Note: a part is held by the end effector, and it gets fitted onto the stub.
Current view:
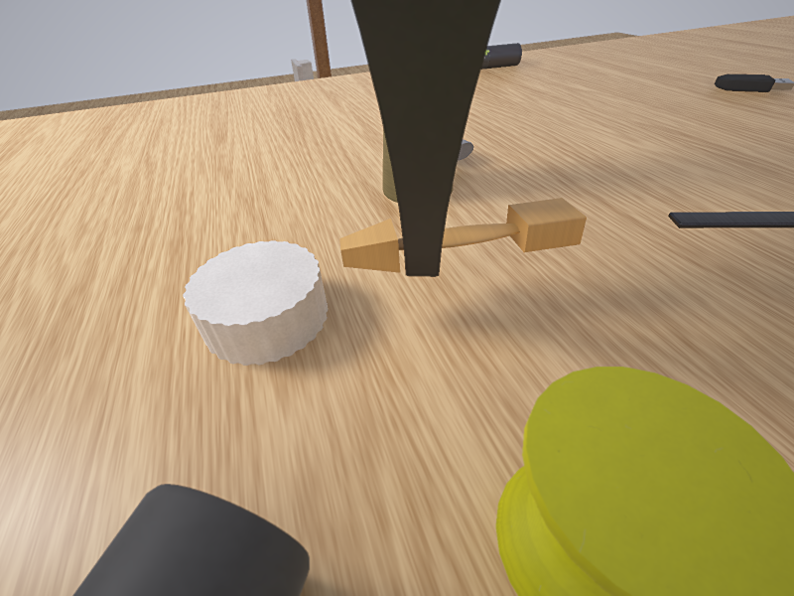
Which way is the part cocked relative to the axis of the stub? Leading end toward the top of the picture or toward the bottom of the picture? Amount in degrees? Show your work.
Leading end at (571, 220)
50 mm back along its center line: (398, 244)
If it were straight, that would be at (396, 220)
The difference has a component of 22.8 px toward the bottom of the picture
At about 3.53 px/mm, that's 22.8 / 3.53 = 6.5 mm
Its tail end leans asin(6.5 / 50) = 7° that way, so its leading end points toward the top of the picture
So: Up, 7°
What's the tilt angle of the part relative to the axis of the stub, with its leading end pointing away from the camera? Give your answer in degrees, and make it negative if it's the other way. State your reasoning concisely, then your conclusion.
If it were straight, the part would be seen about 70° from end-on
It's seen about 60° from end-on
Its tail end leans 70 - 60 = 10° nearer to the camera, so its leading end points further from the camera
So: 10
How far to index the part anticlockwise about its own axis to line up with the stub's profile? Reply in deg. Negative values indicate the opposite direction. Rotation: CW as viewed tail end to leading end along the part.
-5
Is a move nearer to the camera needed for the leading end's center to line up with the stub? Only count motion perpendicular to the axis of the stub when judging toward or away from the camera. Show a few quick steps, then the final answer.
Leading end at (571, 220), stub at (673, 220)
Gap along the axis ≈ 28.5 mm
Pushed straight on, it lands at (677, 220)
Its miss has a component of 3.6 px nearer to the camera
Scale that way ≈ 2.25 px/mm
Offset = 3.6 / 2.25 = 1.6 mm
So: No
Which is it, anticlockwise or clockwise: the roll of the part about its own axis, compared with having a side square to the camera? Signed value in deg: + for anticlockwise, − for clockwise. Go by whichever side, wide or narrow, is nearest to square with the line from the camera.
-29
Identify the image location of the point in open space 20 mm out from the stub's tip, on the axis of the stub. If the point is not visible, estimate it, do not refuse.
(599, 220)
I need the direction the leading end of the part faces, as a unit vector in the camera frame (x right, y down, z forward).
[0.99, -0.15, 0.06]
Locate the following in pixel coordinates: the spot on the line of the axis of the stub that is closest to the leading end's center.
(569, 220)
